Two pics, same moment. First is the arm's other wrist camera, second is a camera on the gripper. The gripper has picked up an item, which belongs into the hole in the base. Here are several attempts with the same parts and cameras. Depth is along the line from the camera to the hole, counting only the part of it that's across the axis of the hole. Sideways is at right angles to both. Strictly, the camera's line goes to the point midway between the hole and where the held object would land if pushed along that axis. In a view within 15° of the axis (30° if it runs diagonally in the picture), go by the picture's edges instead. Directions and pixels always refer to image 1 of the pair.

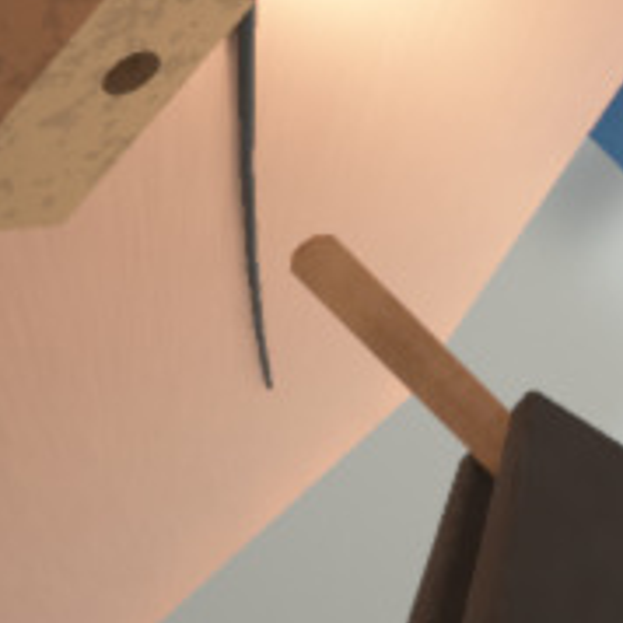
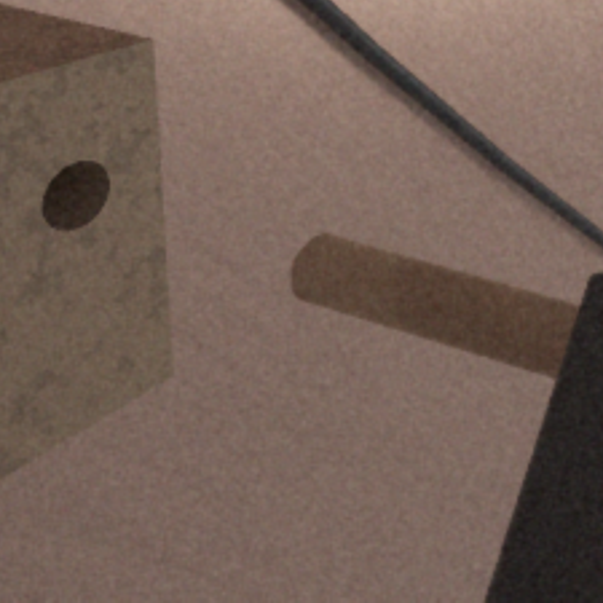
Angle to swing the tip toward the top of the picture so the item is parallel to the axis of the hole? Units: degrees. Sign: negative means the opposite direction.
0

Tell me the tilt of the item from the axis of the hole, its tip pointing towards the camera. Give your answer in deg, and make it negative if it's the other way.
0

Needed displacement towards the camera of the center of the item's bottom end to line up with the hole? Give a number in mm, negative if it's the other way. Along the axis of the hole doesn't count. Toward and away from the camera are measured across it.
0

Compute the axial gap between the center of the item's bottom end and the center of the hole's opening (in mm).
27

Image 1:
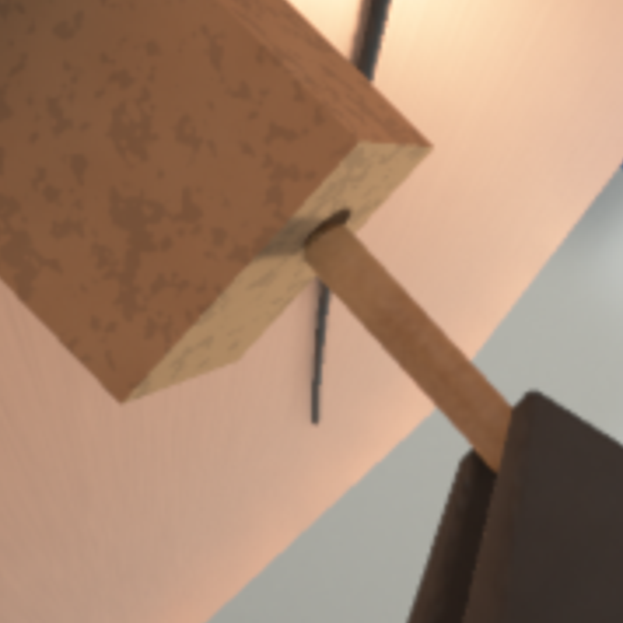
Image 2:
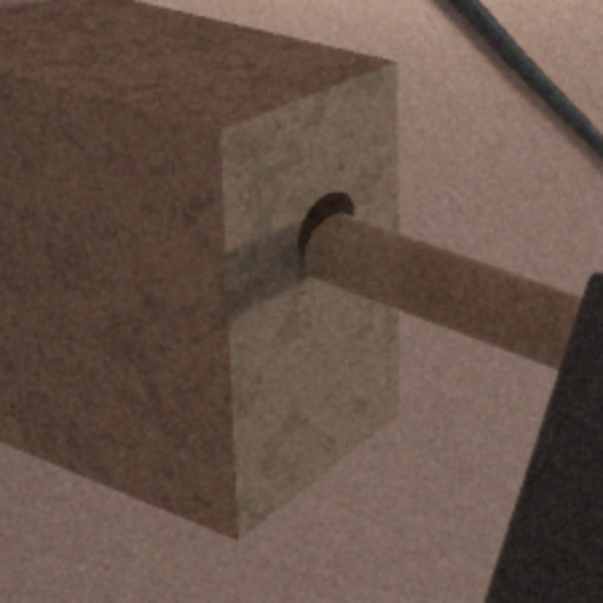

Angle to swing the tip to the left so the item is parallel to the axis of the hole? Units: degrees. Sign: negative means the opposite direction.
2

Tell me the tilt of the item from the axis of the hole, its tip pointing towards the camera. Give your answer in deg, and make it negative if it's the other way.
-2

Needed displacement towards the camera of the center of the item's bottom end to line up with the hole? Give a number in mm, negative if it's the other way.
0

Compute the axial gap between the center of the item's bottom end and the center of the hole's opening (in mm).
0

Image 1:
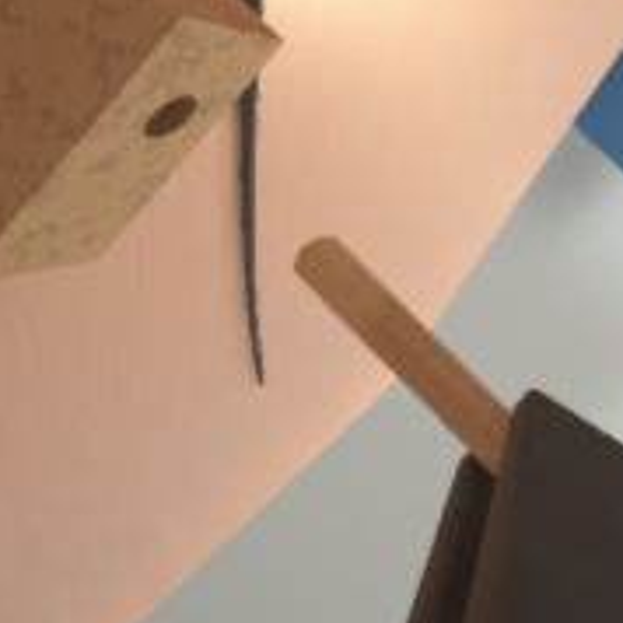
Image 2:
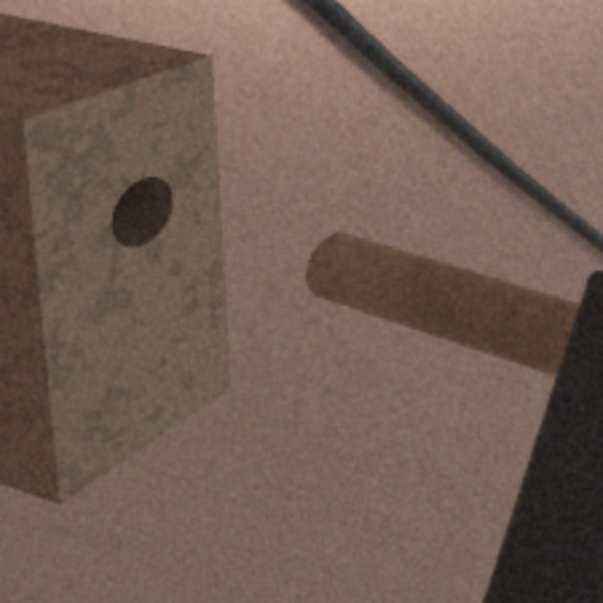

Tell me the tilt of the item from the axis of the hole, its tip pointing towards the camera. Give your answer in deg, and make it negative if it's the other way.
-5

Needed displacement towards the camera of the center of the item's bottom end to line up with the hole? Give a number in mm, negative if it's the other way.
-1

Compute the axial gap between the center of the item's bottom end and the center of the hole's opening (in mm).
21

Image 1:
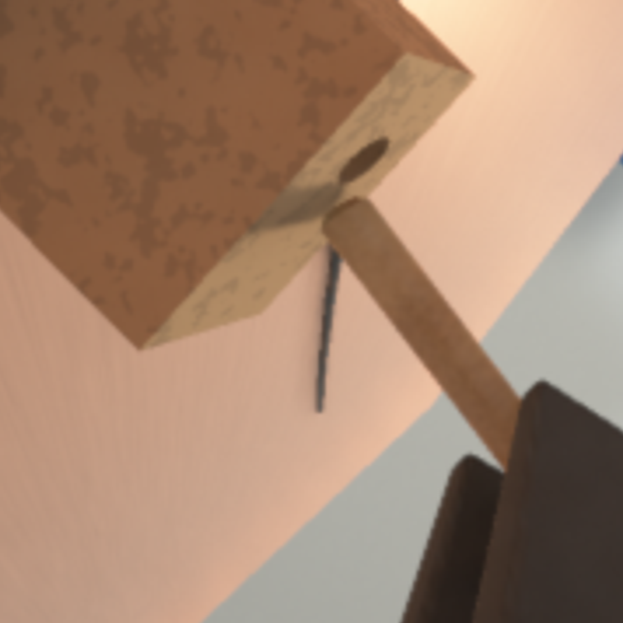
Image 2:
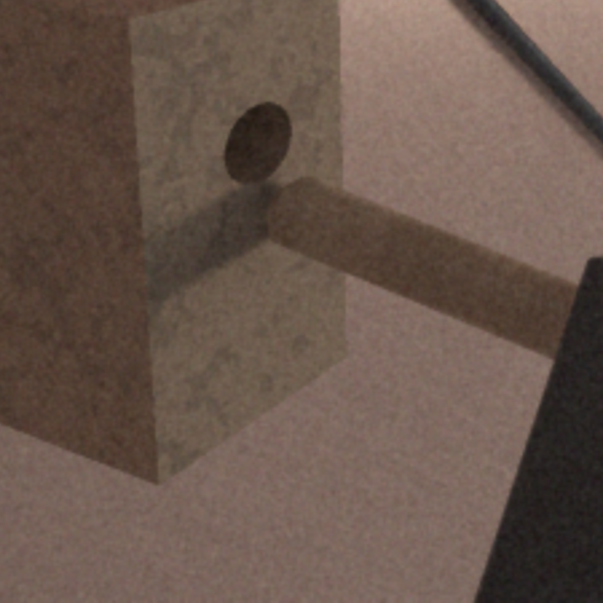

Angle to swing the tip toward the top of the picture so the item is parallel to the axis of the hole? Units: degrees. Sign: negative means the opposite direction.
-8

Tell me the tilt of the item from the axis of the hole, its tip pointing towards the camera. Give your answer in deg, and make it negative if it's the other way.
8

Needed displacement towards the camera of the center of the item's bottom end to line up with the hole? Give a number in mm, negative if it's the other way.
3

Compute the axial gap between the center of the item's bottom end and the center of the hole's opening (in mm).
1

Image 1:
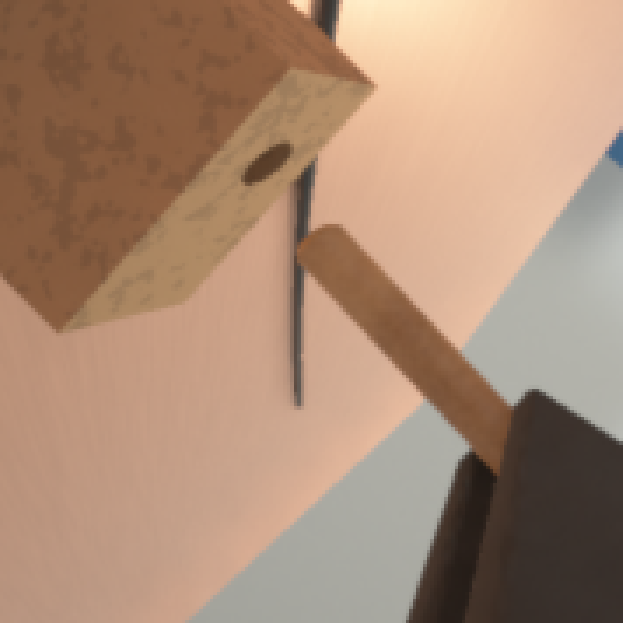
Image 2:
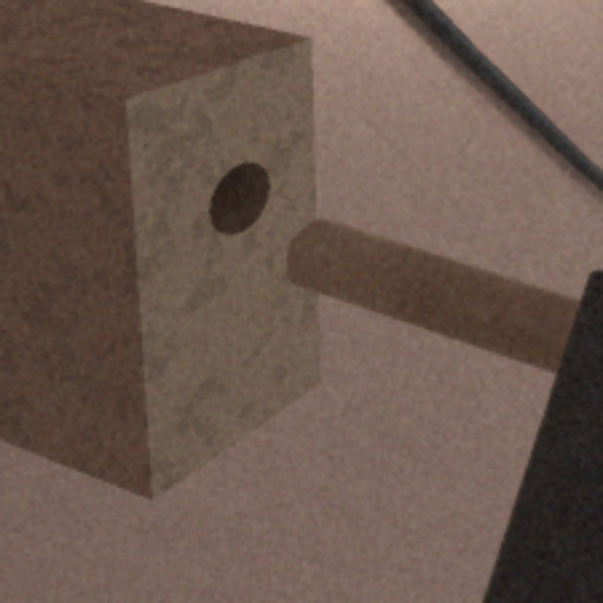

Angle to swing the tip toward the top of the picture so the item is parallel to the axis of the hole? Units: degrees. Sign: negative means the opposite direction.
-2

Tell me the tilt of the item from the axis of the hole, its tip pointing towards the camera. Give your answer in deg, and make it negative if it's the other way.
2

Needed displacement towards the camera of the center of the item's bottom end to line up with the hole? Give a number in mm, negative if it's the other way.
-3

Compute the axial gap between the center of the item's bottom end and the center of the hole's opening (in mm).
10

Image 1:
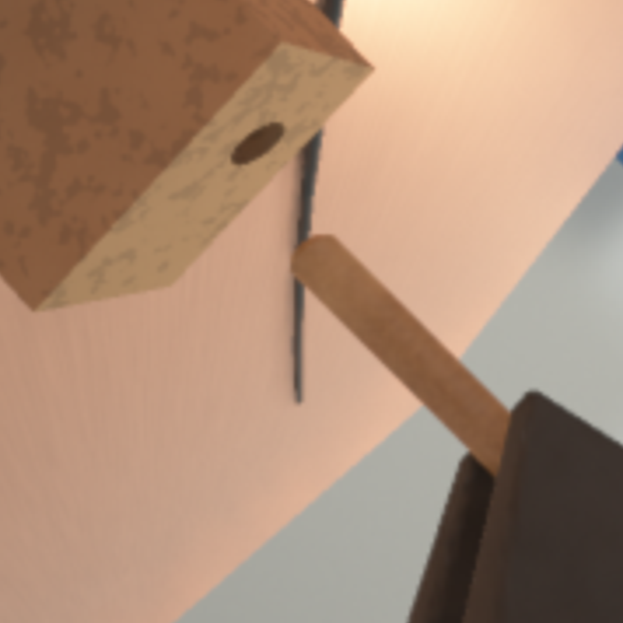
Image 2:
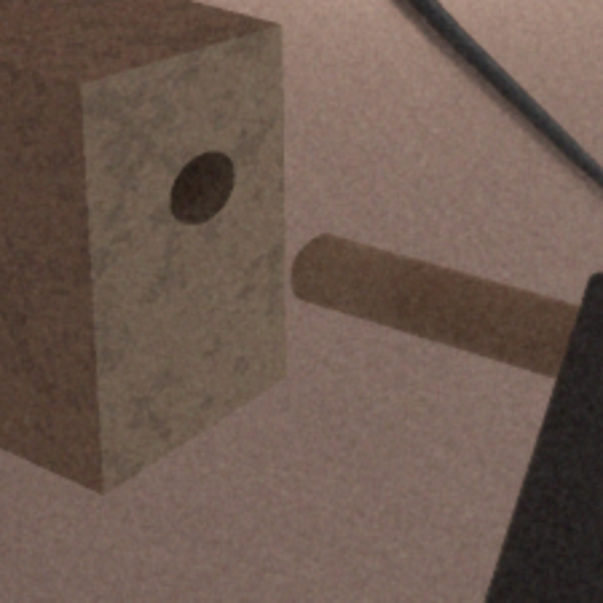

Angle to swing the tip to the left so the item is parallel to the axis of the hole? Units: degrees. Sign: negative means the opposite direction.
-2

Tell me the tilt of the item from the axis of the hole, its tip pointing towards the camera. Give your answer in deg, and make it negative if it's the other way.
0

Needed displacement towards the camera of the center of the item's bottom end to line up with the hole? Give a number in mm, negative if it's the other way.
2

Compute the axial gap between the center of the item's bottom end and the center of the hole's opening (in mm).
11
